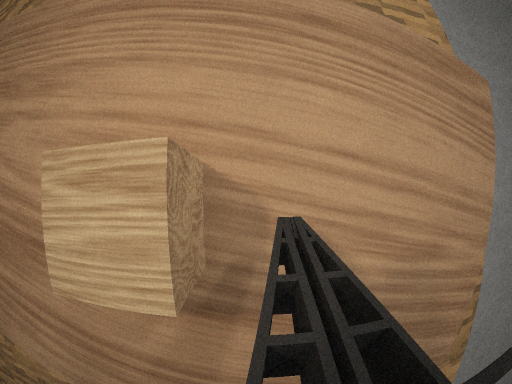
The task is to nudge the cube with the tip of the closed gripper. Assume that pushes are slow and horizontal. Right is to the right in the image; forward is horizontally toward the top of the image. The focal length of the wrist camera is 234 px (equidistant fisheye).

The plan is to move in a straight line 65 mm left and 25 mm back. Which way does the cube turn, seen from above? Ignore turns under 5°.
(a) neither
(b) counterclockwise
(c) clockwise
c

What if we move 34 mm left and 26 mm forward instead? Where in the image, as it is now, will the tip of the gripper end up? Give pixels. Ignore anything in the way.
(216, 167)

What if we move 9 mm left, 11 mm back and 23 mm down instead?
(265, 236)

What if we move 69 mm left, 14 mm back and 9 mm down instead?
(154, 244)

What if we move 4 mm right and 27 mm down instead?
(287, 217)
